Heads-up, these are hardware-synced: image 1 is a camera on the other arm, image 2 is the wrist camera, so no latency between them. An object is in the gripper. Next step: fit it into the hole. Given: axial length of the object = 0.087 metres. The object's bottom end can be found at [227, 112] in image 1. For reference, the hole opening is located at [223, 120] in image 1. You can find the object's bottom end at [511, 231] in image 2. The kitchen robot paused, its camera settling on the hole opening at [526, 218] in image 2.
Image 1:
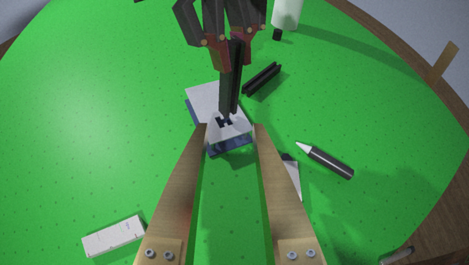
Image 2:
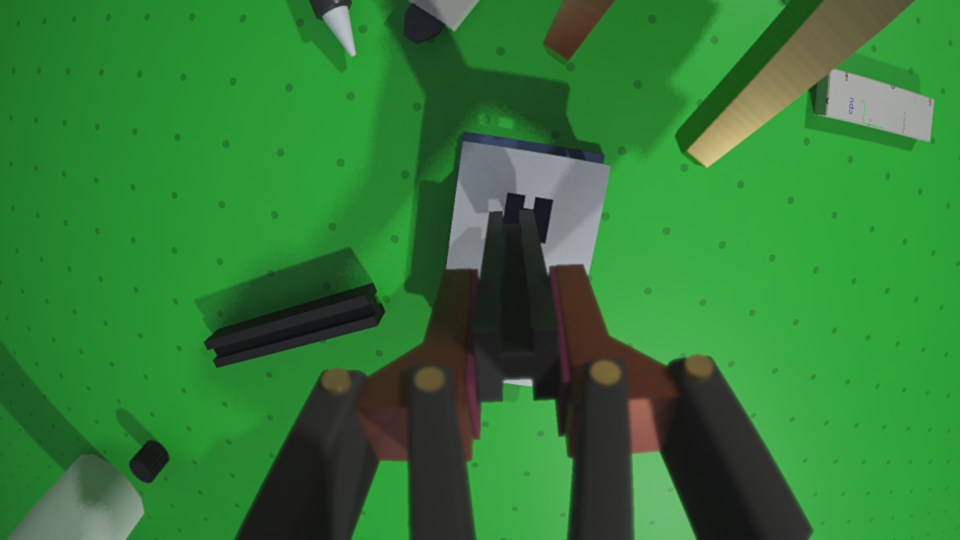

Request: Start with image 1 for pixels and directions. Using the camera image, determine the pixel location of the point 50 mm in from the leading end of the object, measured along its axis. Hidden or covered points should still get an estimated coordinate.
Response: [230, 75]
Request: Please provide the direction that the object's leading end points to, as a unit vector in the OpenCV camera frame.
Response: [-0.08, 0.59, 0.81]
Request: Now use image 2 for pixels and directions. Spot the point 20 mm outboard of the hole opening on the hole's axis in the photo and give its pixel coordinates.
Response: [529, 233]
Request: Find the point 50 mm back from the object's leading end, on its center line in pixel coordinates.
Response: [514, 286]
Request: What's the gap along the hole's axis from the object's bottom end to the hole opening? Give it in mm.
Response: 9.3 mm
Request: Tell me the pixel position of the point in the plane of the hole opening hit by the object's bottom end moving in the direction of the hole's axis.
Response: [511, 224]
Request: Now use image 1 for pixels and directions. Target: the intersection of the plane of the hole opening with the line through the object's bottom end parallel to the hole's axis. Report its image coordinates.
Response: [226, 117]
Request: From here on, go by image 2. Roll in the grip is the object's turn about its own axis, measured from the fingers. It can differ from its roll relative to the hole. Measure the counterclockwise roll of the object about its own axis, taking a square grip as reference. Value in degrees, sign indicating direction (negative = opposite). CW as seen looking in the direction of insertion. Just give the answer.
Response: 0
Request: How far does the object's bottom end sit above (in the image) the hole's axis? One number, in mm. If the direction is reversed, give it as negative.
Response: -2.1
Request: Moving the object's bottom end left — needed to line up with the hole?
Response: No
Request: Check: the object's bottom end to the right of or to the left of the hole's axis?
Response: Left
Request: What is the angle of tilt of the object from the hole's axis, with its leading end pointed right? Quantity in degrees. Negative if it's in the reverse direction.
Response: 0
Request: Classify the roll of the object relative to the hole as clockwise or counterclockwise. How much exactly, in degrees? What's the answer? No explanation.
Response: Counterclockwise, 11°
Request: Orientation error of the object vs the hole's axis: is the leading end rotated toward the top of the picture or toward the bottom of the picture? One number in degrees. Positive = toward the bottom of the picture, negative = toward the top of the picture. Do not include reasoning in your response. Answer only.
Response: 0
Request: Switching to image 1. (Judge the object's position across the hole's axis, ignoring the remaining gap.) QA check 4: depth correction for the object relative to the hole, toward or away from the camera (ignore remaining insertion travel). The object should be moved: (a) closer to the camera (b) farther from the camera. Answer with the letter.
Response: a
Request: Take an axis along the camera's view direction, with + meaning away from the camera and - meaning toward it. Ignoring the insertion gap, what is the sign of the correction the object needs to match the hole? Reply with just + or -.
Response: -
